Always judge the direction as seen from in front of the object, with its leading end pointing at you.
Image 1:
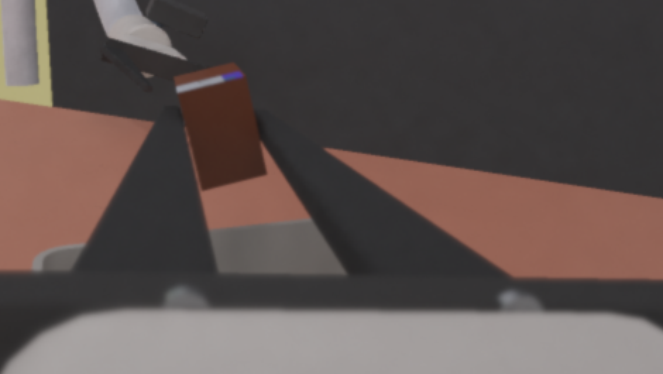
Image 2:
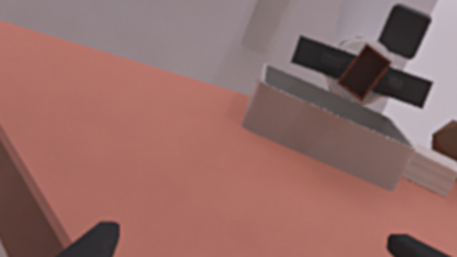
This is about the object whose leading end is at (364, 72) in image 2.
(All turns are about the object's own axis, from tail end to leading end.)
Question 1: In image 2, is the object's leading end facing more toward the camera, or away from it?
Toward
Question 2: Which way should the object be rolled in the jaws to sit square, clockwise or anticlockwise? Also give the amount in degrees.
Anticlockwise, 16.7°
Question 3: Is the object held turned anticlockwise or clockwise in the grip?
Clockwise
